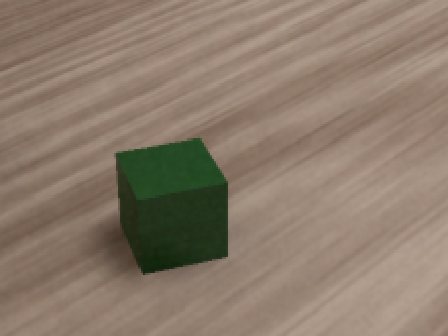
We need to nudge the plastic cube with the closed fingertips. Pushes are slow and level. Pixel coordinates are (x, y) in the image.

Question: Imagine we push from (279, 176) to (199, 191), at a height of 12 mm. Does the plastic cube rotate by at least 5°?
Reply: No.
